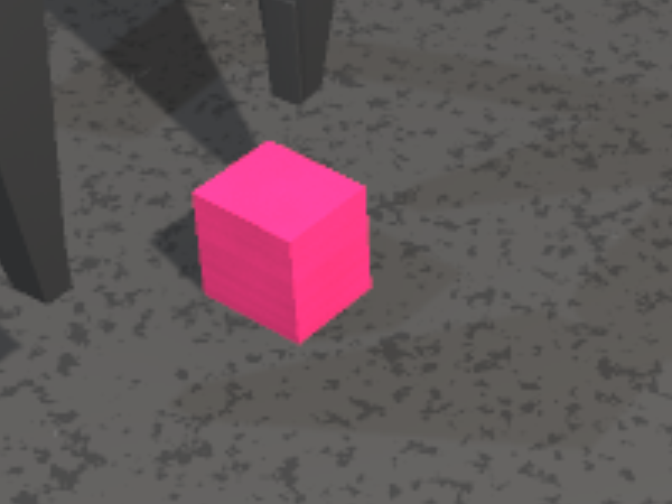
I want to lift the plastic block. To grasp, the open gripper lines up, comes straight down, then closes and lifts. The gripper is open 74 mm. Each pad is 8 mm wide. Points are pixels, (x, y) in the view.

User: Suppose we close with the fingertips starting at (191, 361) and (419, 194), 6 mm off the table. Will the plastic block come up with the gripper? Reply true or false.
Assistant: true
